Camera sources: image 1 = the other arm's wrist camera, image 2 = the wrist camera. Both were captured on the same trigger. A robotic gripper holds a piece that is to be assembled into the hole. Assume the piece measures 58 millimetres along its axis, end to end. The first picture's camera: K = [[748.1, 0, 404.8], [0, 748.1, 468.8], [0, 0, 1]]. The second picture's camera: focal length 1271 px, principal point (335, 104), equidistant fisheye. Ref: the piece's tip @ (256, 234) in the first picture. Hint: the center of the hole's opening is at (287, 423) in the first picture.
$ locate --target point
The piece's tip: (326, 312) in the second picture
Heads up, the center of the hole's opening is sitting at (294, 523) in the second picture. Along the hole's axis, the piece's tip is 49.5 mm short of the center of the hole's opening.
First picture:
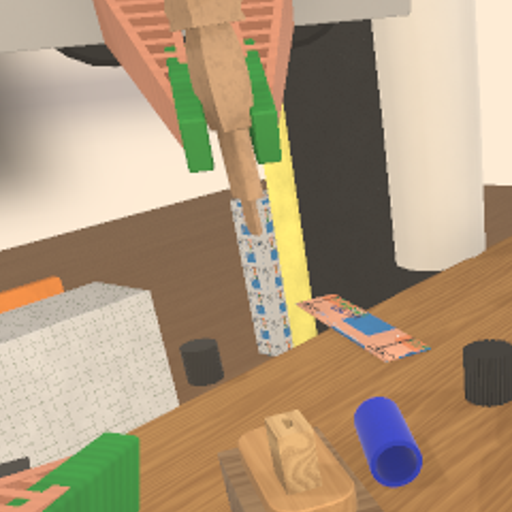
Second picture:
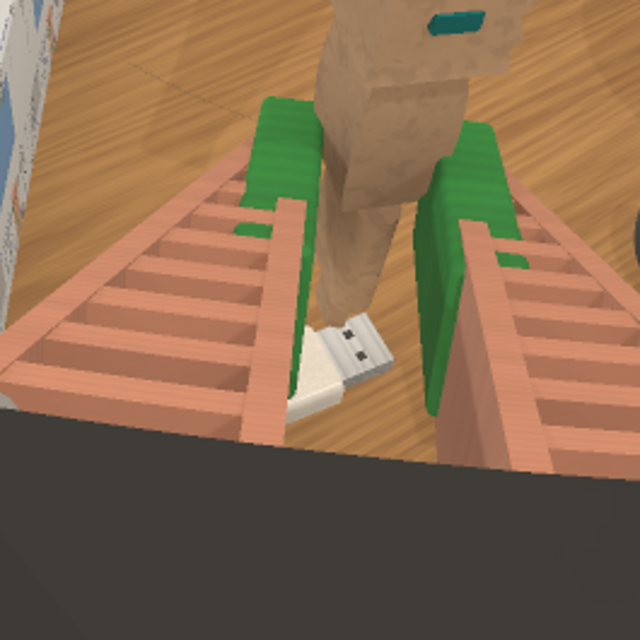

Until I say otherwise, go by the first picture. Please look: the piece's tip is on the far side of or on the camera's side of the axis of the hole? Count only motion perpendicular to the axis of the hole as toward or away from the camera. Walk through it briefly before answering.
The first picture: lower end at (256, 234), hole at (287, 423)
The second picture: lower end at (326, 312), hole at (294, 523)
Let g be the gap along the axis, d the offset away from the first picture's camera, and s the offset to the right in the first picture
s ≈ 0.6 mm
In the first picture it looks 43.6 mm out along the axis: 0.9 g + 0.43 d = 43.6
In the second picture it looks 21.4 mm out along the axis: 0.39 g - 0.92 d - 0.02 s = 21.4
Solving: g = 49.5 mm, d = -2.3 mm
Final answer: Camera's side

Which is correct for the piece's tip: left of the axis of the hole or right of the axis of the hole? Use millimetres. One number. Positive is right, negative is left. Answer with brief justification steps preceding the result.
Lower end at (256, 234), hole at (287, 423)
Gap along the axis ≈ 49.5 mm
Pushed straight in, it lands at (290, 426)
Its miss has a component of 2.5 px right
Scale that way ≈ 3.83 px/mm
Offset = 2.5 / 3.83 = 0.7 mm
Final answer: 0.7

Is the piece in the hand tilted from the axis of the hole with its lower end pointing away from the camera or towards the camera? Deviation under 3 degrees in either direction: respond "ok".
ok

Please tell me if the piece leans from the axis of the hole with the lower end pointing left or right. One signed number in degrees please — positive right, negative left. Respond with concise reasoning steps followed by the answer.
Lower end at (256, 234)
30 mm back along its center line: (222, 89)
If it were straight, that would be at (230, 88)
The difference has a component of 8.7 px left
At about 4.86 px/mm, that's 8.7 / 4.86 = 1.8 mm
Its top leans asin(1.8 / 30) = 3° that way, so its lower end points right
Final answer: 3

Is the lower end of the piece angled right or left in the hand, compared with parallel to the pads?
Right
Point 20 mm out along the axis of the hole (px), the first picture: (275, 352)
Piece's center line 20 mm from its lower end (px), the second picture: (361, 190)
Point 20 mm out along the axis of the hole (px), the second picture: (306, 459)
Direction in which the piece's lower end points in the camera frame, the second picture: [-0.16, 0.66, 0.74]
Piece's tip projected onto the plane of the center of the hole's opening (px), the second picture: (292, 507)

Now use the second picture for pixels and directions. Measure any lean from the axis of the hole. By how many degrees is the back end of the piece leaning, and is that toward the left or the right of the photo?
3°, toward the right.

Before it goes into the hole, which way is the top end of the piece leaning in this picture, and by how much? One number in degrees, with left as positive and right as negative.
-3°
